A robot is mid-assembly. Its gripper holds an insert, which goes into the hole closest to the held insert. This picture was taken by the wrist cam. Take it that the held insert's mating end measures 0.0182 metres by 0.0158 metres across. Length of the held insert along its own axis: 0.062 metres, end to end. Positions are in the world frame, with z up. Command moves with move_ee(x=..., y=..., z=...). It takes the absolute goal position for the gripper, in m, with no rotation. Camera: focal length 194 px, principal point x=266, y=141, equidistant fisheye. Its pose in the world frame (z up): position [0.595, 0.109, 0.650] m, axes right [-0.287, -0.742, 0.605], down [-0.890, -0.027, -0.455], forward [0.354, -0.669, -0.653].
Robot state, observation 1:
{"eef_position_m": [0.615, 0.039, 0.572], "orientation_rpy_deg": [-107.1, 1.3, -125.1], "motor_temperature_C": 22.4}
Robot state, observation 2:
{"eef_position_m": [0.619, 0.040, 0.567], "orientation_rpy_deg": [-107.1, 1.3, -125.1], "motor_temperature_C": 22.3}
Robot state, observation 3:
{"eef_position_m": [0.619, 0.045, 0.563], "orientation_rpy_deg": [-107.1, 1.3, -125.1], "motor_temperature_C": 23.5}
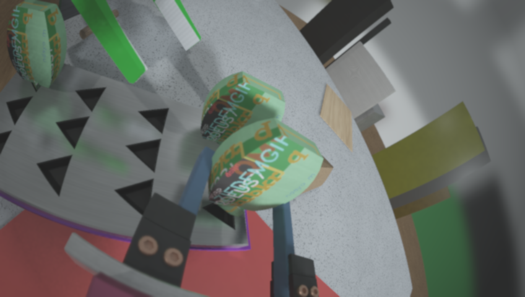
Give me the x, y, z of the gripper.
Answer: [0.619, 0.045, 0.563]
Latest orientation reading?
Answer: [-107.1, 1.3, -125.1]
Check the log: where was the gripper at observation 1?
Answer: [0.615, 0.039, 0.572]
